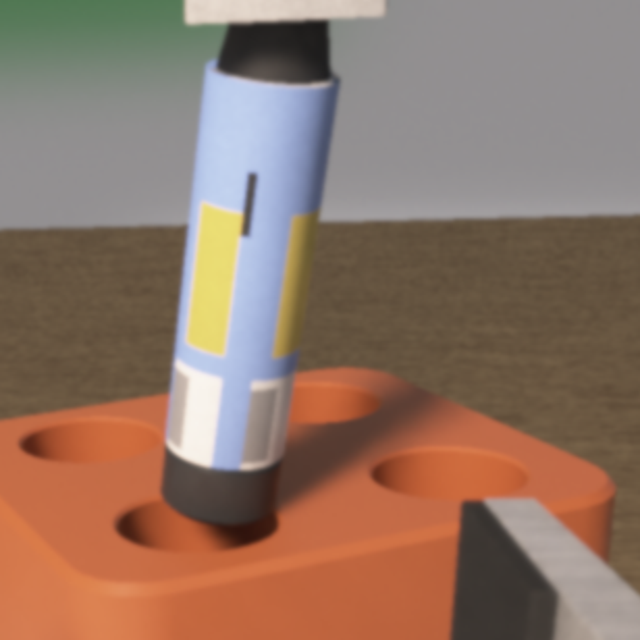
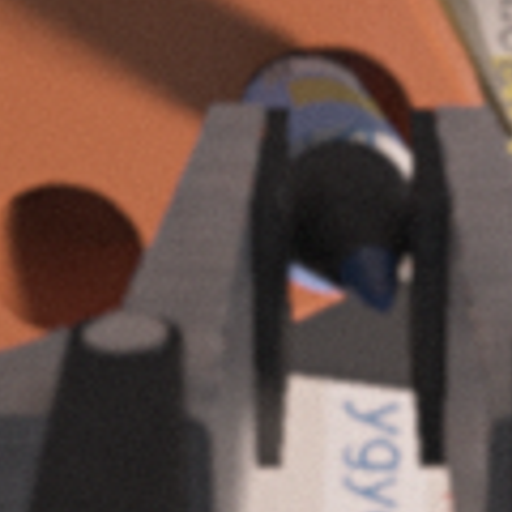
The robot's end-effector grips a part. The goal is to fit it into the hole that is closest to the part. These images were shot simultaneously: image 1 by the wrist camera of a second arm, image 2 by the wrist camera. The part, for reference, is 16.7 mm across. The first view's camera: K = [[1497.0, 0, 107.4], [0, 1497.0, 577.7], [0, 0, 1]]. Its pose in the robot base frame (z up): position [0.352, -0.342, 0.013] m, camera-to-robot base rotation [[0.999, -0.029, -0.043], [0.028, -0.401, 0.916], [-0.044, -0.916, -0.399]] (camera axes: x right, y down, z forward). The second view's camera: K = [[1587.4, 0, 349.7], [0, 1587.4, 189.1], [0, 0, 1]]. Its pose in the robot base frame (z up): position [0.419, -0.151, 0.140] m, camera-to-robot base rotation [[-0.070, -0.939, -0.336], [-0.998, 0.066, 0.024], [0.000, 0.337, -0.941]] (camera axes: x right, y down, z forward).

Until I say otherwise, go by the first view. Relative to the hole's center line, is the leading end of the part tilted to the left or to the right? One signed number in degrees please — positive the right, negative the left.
-7

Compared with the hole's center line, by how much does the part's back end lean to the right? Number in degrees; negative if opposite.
7

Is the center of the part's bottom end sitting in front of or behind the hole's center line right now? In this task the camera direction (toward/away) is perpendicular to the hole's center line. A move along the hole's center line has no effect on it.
behind

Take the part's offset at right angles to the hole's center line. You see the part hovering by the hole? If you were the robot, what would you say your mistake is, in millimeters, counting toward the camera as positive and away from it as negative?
-3.5 mm

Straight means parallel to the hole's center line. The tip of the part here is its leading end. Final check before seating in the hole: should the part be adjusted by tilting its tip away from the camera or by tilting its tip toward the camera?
It should be adjusted by tilting its tip 6° toward the camera.

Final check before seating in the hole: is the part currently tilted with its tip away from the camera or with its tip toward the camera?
It is tilted with its tip 6° away from the camera.
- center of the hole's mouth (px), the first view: (197, 520)
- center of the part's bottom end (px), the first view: (217, 502)
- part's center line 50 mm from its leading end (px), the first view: (262, 151)
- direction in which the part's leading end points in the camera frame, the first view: [-0.08, 0.86, 0.50]
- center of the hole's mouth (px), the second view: (327, 128)
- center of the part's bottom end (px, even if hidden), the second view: (299, 112)
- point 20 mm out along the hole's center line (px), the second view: (325, 176)
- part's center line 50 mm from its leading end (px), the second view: (333, 189)
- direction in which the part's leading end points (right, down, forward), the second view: [-0.10, -0.21, 0.97]
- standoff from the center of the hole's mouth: 1.4 mm
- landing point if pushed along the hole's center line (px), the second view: (300, 109)
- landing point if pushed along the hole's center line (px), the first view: (217, 510)
